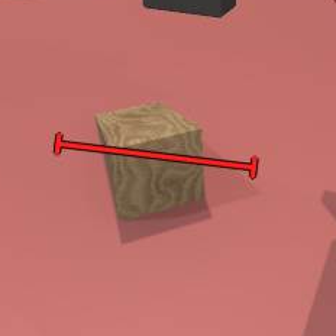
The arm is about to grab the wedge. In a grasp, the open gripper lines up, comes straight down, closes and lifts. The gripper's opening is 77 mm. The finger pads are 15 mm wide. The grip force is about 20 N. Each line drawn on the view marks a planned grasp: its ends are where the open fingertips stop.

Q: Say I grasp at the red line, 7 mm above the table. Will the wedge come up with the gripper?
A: Yes.
